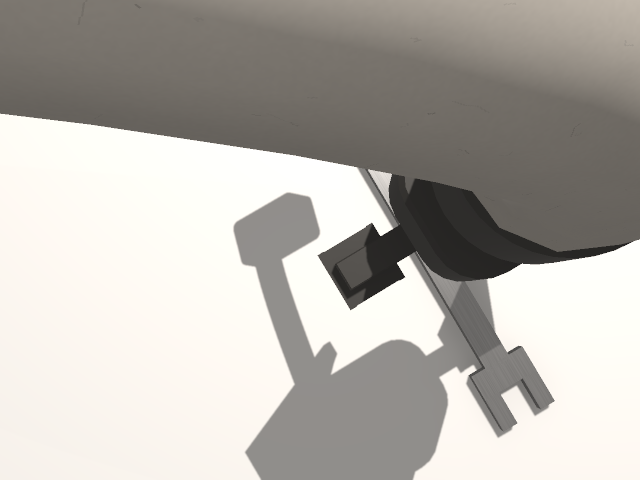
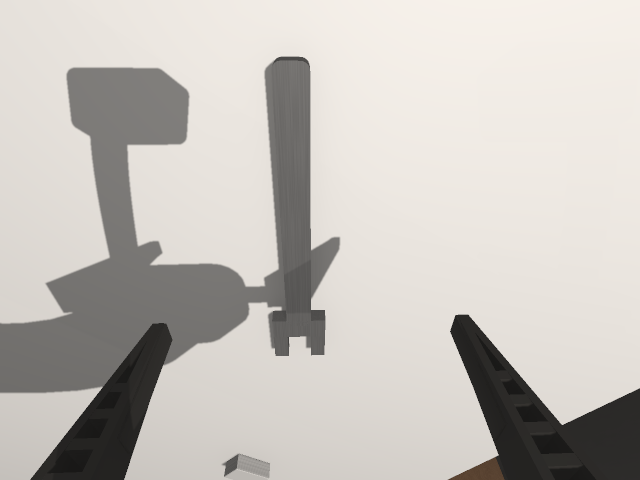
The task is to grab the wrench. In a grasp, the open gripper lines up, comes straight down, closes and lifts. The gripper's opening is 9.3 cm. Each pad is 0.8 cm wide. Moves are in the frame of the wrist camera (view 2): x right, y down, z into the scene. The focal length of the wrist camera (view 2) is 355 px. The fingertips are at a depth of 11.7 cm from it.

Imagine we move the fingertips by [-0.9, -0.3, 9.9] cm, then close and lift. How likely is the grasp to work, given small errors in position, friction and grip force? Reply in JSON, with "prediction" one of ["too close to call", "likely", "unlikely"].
{"prediction": "likely"}

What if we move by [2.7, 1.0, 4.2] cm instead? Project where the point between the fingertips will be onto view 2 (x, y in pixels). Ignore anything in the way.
[374, 327]

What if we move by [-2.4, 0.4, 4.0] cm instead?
[260, 313]
